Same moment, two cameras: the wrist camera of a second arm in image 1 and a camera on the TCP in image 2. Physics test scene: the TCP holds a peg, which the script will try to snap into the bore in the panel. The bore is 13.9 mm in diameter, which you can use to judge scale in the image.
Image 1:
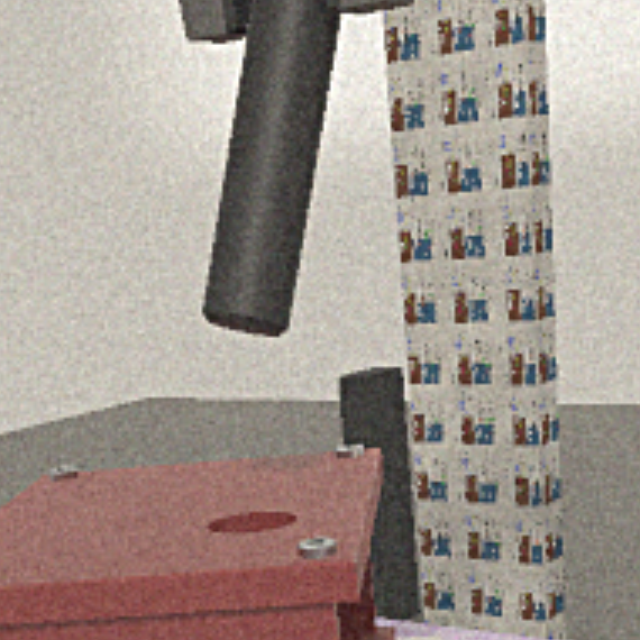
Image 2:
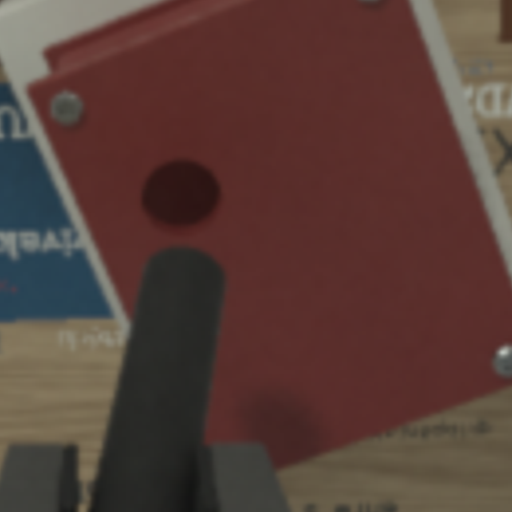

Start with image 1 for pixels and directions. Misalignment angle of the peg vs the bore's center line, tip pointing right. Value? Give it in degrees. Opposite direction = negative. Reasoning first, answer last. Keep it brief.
Tip at (244, 328)
30 mm back along its center line: (279, 116)
If it were straight, that would be at (219, 106)
The difference has a component of 59.4 px right
At about 7.04 px/mm, that's 59.4 / 7.04 = 8.4 mm
Its back end leans asin(8.4 / 30) = 16° that way, so its tip points left
Final answer: -16
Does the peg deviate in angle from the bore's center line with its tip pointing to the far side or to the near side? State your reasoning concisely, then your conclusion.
If it were straight, the peg would be seen about 85° from end-on
It's seen about 97° from end-on
Its back end leans 97 - 85 = 12° to the far side, so its tip points to the near side
Final answer: near side
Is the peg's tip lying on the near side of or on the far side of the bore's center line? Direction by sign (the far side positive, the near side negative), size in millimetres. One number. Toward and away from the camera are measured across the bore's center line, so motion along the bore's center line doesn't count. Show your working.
Image 1: tip at (244, 328), bore at (252, 522)
Image 2: tip at (184, 275), bore at (181, 198)
Let g be the gap along the axis, d the offset away from image 1's camera, and s the offset to the right in image 1
s ≈ 2.1 mm
In image 1 it looks 28.2 mm out along the axis: 0.98 g + 0.22 d = 28.2
In image 2 it looks 11.8 mm out along the axis: 0.29 g + 0.86 d + 0.42 s = 11.8
Solving: g = 28.0 mm, d = 3.2 mm
Final answer: 3.2
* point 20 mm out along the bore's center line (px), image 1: (236, 389)
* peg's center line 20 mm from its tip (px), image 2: (168, 364)
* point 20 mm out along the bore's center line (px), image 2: (184, 234)
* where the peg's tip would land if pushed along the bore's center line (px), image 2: (180, 219)
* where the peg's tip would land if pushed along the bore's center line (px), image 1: (265, 516)
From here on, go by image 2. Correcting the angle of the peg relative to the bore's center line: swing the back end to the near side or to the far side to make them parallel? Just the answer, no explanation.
near side
